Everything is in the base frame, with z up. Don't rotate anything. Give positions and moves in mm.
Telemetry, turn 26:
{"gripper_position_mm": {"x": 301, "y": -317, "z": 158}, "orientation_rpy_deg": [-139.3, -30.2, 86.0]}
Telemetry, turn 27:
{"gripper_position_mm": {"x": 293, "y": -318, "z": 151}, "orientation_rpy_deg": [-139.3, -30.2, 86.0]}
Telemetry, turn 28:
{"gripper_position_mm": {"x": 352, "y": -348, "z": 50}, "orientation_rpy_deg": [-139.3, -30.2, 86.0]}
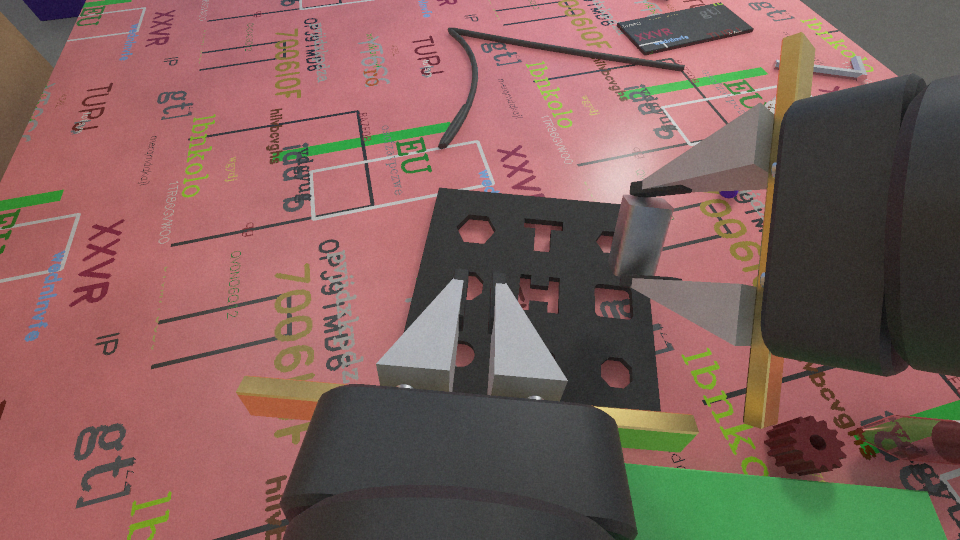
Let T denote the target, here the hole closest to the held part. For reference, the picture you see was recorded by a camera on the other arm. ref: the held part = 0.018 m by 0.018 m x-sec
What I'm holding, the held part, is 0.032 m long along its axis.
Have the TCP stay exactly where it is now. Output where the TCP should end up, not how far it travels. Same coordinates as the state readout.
{"x": 352, "y": -348, "z": 50}
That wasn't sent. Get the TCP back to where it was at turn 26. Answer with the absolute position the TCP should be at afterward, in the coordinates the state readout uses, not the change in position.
{"x": 301, "y": -317, "z": 158}
